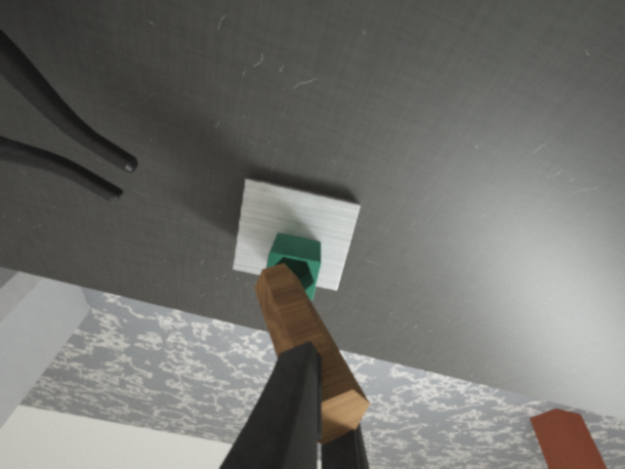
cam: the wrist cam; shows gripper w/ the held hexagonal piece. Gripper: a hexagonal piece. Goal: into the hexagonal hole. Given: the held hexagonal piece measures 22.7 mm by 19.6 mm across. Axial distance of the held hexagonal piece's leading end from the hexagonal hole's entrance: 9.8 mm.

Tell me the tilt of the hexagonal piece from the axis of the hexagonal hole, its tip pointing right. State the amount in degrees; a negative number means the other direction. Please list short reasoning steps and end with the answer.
Tip at (275, 282)
50 mm back along its center line: (306, 349)
If it were straight, that would be at (256, 347)
The difference has a component of 48.9 px right
At about 2.66 px/mm, that's 48.9 / 2.66 = 18.4 mm
Its tail end leans asin(18.4 / 50) = 22° that way, so its tip points left
Answer: -22

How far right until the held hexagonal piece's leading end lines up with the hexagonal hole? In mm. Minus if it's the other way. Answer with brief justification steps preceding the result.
Tip at (275, 282), hexagonal hole at (291, 277)
Gap along the axis ≈ 9.8 mm
Pushed straight in, it lands at (278, 273)
Its miss has a component of 13.3 px left
Scale that way ≈ 1.81 px/mm
Offset = 13.3 / 1.81 = 7.3 mm
Answer: 7.3

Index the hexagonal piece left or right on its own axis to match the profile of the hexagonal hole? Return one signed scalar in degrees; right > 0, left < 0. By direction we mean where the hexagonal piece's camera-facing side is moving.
19

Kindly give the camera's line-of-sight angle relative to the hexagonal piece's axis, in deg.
34°

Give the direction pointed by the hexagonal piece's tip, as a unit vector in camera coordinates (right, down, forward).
[-0.36, -0.40, 0.84]

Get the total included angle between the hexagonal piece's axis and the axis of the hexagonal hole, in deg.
22°
